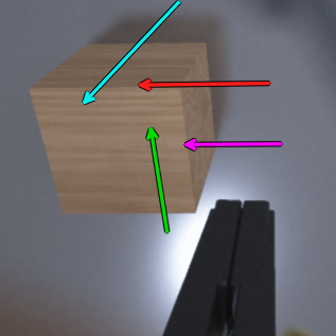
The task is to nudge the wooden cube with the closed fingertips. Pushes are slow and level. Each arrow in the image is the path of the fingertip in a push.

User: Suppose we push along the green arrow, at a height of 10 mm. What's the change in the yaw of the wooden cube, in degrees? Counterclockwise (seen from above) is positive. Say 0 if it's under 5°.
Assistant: 0
